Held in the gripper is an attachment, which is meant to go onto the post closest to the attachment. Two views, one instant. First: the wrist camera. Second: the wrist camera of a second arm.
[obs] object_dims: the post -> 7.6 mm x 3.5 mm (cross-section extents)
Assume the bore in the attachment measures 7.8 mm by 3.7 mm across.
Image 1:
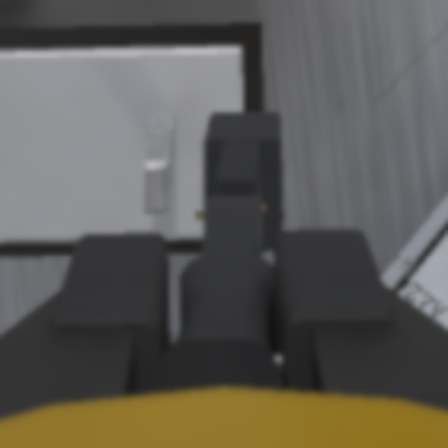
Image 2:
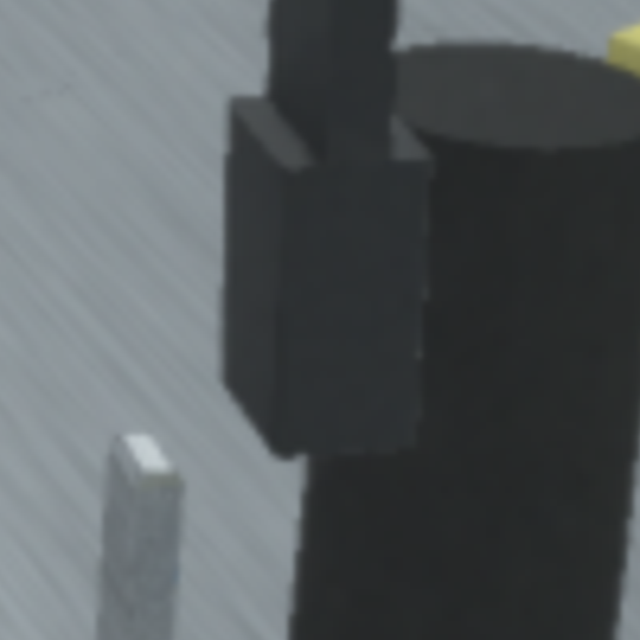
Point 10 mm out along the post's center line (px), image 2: [156, 312]
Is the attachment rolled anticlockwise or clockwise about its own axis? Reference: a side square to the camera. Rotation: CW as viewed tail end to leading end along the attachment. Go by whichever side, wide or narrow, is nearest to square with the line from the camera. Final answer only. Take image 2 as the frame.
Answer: Anticlockwise
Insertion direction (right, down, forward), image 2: [-0.07, 0.84, 0.54]
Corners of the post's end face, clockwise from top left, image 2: [113, 432], [154, 430], [181, 473], [139, 475]
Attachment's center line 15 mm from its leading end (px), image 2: [324, 205]
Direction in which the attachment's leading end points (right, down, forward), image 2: [-0.02, 0.85, 0.53]
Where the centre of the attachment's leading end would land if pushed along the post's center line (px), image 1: [246, 161]
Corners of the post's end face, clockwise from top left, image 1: [145, 165], [165, 164], [166, 213], [146, 214]
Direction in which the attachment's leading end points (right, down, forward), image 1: [0.06, 0.02, 1.00]
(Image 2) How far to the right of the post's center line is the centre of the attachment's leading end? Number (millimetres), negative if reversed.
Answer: +11.3
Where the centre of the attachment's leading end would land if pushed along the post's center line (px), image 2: [316, 421]
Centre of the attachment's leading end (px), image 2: [316, 415]
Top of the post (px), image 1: [155, 189]
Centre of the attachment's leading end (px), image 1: [246, 162]
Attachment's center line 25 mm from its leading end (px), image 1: [242, 203]
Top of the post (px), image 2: [147, 452]
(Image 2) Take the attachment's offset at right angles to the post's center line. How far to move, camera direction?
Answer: 7.5 mm toward the camera.
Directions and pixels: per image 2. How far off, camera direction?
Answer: 7.5 mm too far from the camera.
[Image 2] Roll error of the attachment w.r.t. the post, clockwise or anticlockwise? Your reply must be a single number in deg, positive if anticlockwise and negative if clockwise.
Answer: 0
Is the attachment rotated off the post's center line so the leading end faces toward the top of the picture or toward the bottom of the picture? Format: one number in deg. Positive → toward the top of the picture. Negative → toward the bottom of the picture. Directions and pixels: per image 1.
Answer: -1
